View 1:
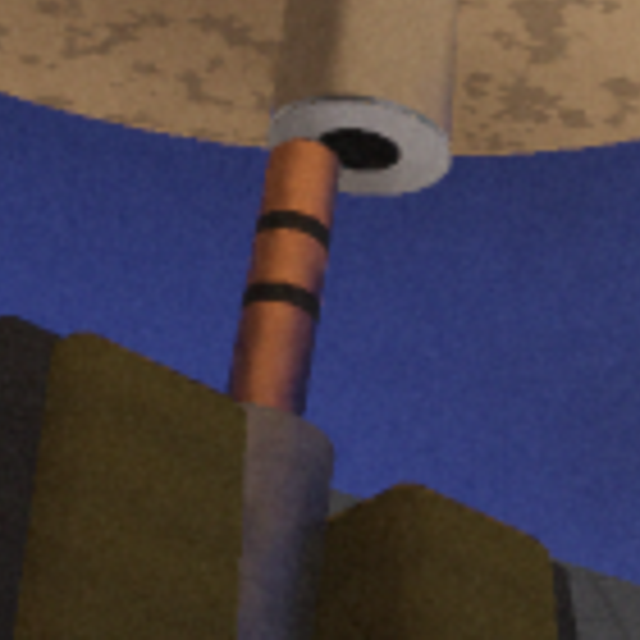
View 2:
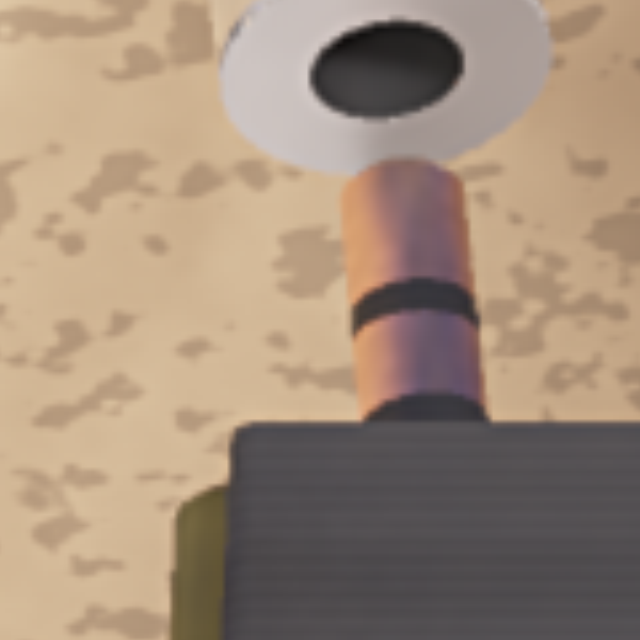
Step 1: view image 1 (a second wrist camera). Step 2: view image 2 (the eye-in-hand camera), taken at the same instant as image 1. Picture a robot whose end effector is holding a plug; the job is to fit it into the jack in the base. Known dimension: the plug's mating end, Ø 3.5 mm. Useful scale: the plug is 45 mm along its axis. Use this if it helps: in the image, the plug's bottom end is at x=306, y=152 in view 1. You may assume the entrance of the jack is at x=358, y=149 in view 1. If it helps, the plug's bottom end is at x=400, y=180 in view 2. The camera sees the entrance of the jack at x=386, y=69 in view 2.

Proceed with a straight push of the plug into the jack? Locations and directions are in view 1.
No. Tilt the plug's back end 2.3 degrees right and 5.2 degrees farther from the camera, pivoting on its leading end. Move the plug 2 mm right and 2 mm farther from the camera. Then slide it straight in.
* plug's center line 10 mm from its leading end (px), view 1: x=273, y=350
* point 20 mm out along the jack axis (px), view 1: x=315, y=596
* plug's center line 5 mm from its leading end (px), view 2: x=415, y=337
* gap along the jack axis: 1 mm
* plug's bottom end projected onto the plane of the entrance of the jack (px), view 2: x=393, y=138
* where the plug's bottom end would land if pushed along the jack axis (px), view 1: x=309, y=124

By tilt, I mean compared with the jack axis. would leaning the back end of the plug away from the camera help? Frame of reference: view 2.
no

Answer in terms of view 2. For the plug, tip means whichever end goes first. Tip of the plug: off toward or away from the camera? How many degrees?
Toward, 4.8°
